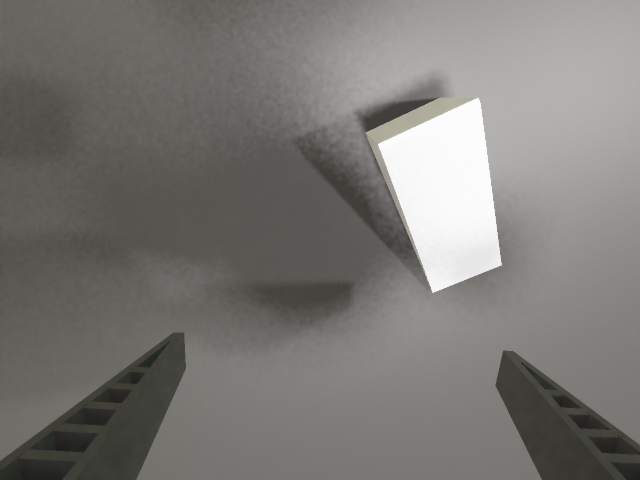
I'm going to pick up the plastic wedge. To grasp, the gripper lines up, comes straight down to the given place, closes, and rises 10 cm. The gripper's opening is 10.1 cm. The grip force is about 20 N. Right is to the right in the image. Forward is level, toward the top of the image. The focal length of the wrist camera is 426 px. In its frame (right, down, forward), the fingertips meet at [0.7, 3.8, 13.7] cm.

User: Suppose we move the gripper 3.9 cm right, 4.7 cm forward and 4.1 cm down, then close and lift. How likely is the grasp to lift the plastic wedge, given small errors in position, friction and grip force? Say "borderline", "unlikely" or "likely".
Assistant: unlikely
